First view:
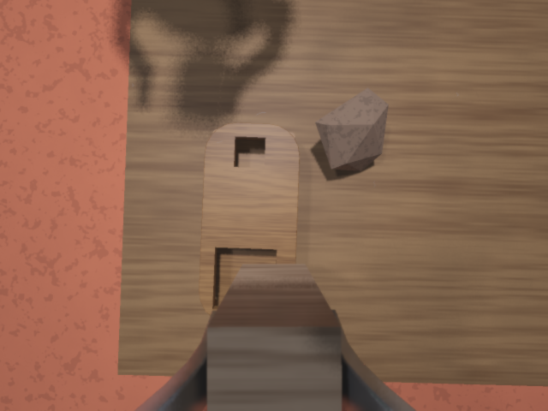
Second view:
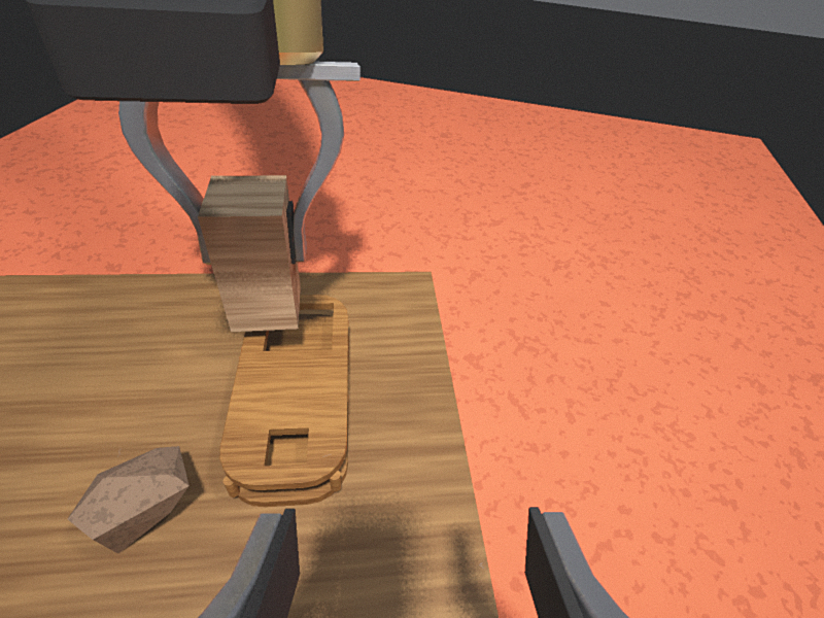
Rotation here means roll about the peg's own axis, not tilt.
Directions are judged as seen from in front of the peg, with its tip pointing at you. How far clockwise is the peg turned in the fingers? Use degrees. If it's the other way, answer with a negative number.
0.0
